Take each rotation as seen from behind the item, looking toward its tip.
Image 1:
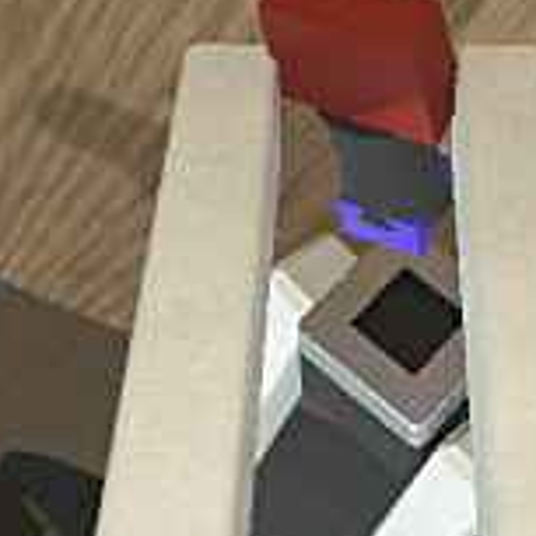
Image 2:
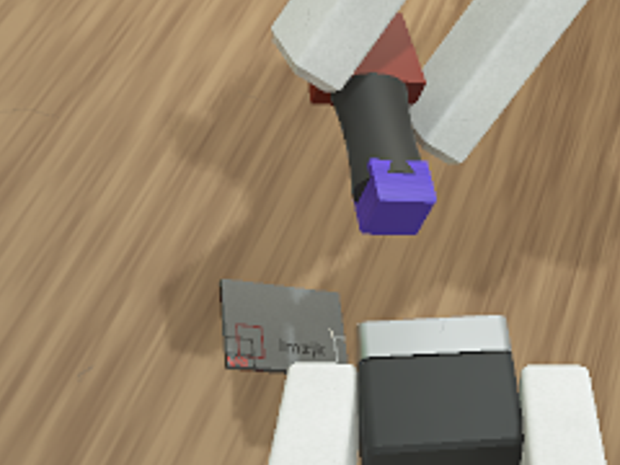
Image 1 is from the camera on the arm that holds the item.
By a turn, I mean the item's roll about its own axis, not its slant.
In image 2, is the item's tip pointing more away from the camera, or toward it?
toward

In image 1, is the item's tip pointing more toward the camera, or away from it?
away

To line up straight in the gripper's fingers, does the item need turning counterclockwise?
yes
